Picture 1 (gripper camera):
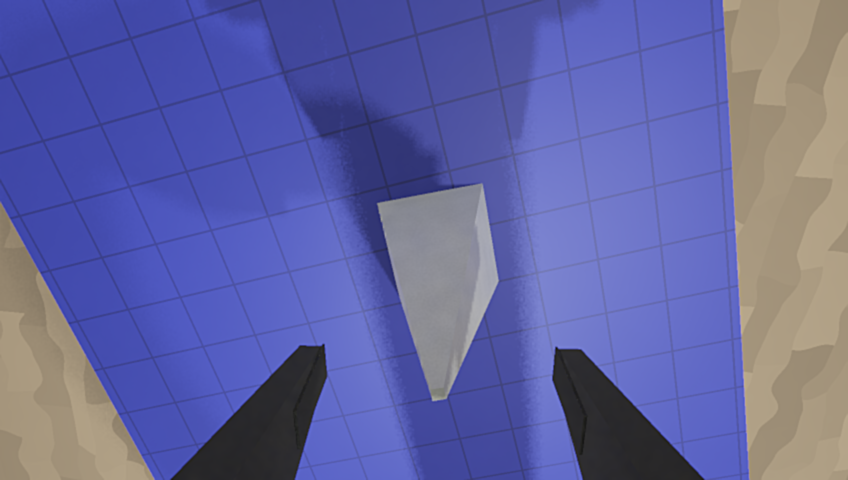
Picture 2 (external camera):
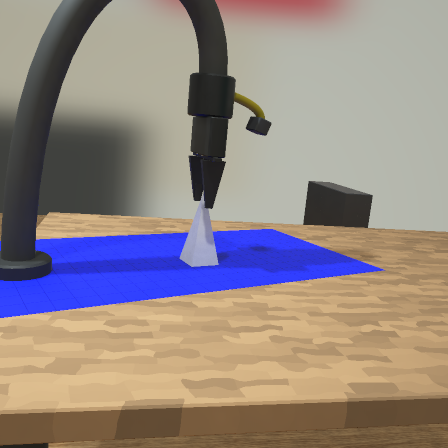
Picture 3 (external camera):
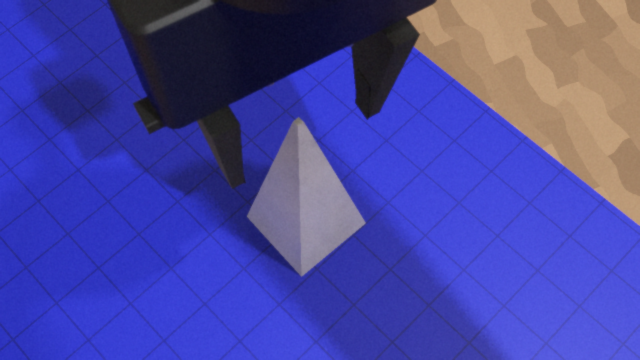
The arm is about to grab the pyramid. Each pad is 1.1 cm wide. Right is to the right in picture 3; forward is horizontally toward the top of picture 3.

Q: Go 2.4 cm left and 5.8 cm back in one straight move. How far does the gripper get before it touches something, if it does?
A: All the way
